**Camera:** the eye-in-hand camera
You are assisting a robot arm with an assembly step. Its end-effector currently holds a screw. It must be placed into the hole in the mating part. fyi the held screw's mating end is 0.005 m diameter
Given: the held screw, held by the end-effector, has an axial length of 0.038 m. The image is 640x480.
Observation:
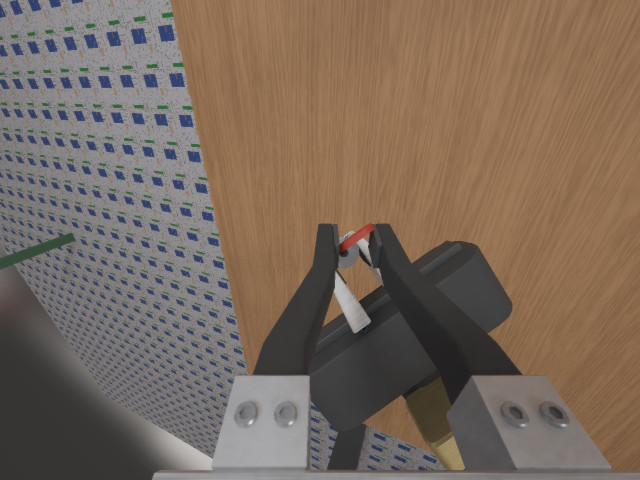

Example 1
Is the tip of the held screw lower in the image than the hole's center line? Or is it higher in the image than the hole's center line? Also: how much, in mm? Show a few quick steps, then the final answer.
Leading end at (347, 237), hole at (343, 252)
Gap along the axis ≈ 0.6 mm
Pushed straight in, it lands at (347, 237)
Its miss has a component of 14.8 px toward the top of the picture
Scale that way ≈ 1.7 px/mm
Offset = 14.8 / 1.7 = 8.7 mm
=> higher, 8.7 mm

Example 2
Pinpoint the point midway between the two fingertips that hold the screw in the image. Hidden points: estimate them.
(353, 235)

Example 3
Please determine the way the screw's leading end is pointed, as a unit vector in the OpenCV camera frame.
[0.00, -0.01, 1.00]

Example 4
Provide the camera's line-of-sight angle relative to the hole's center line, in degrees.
6 deg

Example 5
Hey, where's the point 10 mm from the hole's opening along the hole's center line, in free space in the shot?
(345, 253)

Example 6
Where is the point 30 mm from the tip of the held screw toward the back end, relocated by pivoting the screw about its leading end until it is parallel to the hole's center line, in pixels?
(354, 237)
